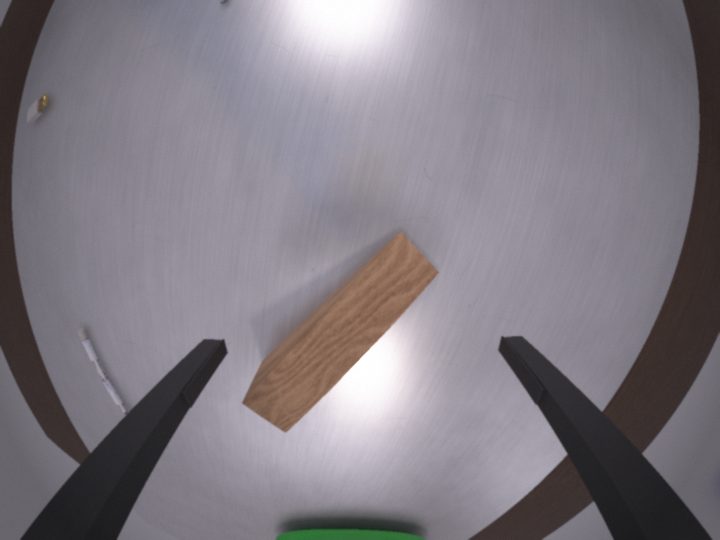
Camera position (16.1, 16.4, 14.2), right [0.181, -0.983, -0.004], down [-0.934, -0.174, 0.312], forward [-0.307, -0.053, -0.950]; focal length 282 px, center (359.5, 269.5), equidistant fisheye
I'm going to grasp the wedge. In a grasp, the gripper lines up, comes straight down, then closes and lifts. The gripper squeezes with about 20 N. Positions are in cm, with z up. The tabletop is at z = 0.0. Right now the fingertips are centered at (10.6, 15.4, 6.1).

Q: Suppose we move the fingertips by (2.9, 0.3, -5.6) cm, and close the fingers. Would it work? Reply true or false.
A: false
